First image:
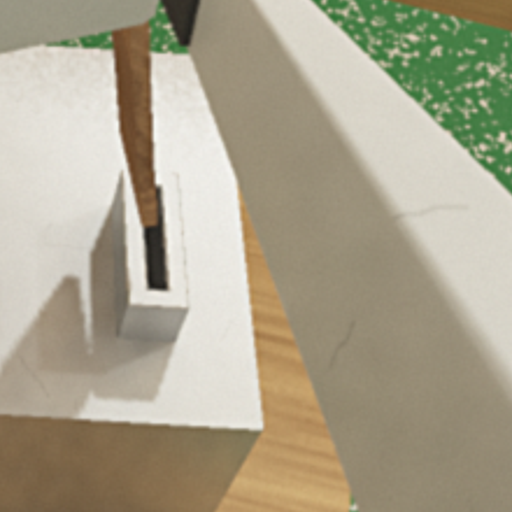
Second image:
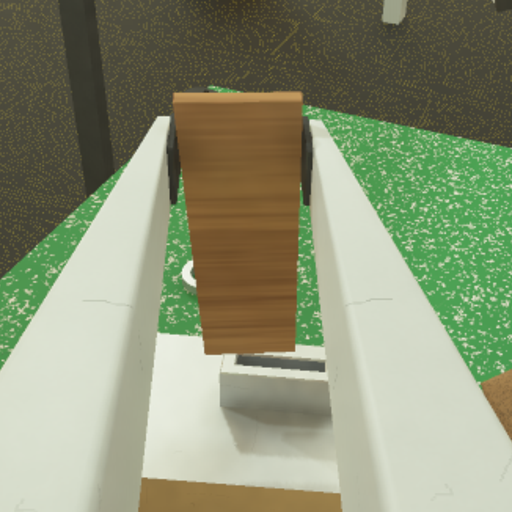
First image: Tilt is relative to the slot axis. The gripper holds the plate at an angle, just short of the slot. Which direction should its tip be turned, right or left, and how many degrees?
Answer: Left, 11 degrees

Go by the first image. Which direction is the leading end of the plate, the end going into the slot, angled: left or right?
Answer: right

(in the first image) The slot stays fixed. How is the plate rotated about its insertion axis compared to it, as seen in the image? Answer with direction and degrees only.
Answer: counterclockwise 8 degrees

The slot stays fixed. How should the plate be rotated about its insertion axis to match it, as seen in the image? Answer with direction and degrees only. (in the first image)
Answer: clockwise 8 degrees

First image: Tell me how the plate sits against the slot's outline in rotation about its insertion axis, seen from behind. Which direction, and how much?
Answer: Counterclockwise, 8 degrees

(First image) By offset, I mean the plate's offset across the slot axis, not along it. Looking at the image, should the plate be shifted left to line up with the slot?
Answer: No

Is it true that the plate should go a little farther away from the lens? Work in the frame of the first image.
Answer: No
